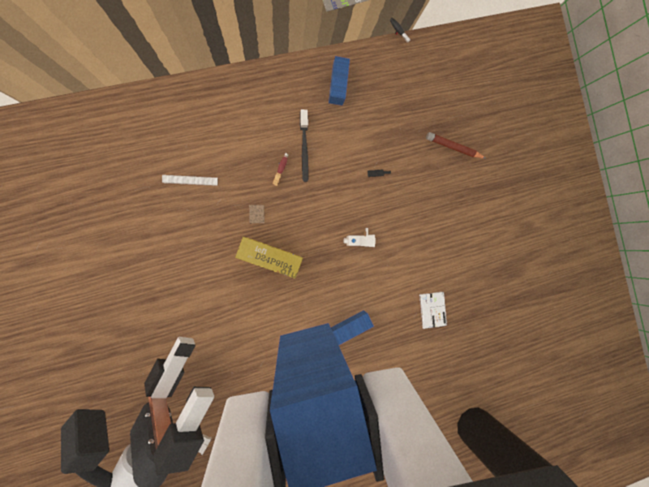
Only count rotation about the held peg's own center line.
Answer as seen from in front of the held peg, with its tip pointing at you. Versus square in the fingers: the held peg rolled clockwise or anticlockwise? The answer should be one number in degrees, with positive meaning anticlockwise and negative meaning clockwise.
-5
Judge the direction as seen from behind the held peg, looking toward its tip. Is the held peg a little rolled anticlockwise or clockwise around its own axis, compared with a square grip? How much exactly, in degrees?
5° anticlockwise
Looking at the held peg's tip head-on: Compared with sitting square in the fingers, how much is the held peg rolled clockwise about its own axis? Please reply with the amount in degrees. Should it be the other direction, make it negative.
5
